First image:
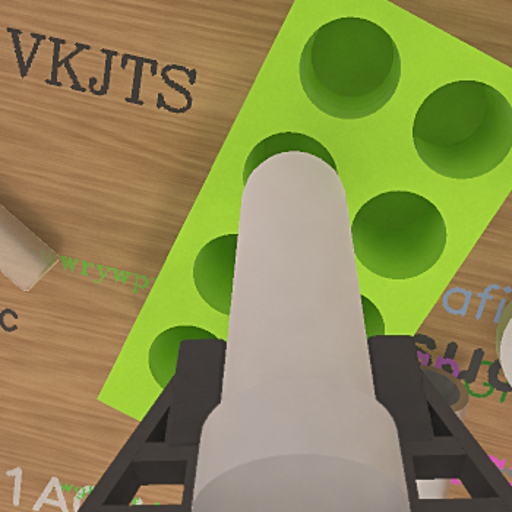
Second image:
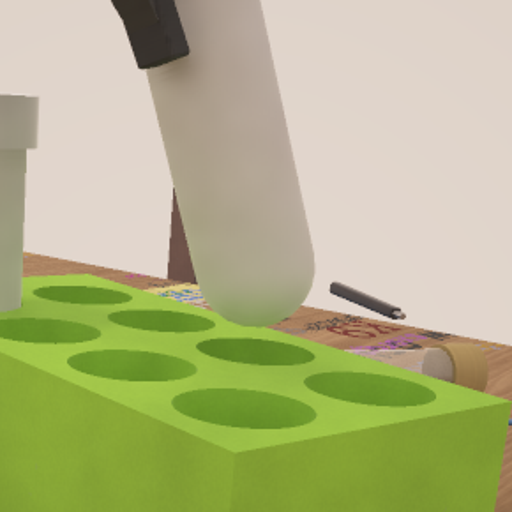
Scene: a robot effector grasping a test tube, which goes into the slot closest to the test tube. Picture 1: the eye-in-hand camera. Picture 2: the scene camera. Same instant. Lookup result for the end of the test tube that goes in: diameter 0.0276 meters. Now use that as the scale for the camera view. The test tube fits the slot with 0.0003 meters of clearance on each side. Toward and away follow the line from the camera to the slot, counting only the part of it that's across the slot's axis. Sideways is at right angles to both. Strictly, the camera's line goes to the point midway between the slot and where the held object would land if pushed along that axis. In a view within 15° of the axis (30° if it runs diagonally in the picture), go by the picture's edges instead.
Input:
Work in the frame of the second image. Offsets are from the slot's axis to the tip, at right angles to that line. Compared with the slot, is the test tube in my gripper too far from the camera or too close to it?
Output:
It's too close to the camera.
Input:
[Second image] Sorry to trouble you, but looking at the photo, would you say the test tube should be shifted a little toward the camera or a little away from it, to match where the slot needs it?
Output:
away
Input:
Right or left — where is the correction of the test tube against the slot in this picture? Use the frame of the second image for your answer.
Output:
Left
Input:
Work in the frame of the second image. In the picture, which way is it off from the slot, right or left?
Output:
right
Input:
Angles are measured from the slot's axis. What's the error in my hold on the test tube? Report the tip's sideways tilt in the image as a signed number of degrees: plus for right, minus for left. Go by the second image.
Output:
18°
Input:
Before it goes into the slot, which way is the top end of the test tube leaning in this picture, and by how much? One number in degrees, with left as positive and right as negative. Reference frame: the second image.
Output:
18°
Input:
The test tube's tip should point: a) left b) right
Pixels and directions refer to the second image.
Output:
a
